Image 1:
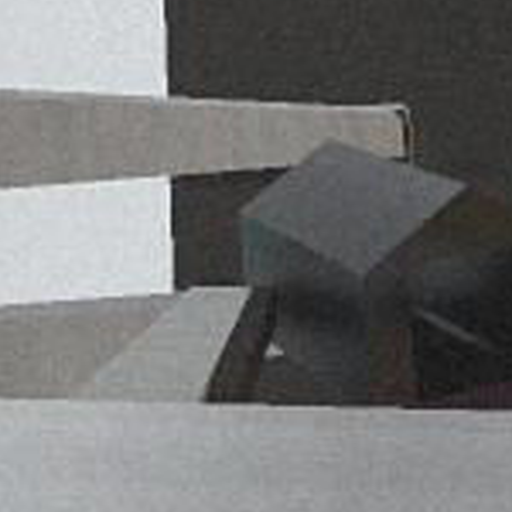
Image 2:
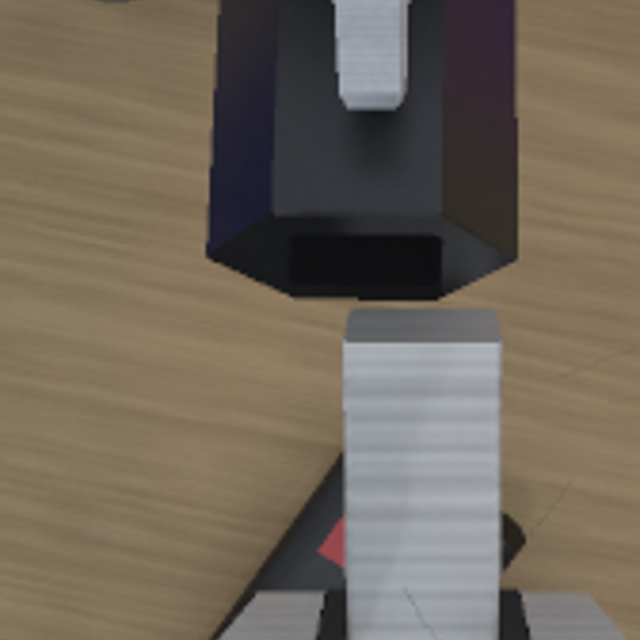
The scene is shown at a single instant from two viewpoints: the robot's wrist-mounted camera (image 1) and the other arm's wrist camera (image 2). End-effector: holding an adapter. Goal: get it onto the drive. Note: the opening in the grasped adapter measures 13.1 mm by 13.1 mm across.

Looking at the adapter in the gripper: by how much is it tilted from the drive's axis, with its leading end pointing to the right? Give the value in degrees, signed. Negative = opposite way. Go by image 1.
-28
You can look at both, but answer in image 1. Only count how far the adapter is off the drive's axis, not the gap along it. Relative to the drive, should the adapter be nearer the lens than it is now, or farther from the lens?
Farther
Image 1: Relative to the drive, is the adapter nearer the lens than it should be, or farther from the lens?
Nearer
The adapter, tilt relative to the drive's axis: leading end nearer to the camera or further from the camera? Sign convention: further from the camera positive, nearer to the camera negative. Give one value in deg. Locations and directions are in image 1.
8
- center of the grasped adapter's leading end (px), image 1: (334,250)
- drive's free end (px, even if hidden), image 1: (343,279)
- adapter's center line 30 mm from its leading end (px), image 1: (473,320)
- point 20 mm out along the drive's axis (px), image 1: (331,336)
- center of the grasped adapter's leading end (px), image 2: (362,261)
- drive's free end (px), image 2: (422,324)
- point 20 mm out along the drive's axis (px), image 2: (422,81)
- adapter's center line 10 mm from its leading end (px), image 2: (364,147)
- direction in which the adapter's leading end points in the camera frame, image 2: [-0.01, 0.96, -0.29]
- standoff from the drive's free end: 5.4 mm
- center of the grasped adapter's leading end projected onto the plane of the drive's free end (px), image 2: (362,325)
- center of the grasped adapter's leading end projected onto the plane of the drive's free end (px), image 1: (337,238)
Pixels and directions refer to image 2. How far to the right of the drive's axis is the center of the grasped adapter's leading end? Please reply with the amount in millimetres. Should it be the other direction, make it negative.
-5.0
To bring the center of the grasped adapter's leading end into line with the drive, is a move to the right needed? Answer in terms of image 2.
yes
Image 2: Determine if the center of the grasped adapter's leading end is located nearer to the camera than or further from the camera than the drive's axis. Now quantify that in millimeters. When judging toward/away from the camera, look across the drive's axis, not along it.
nearer, 0.2 mm
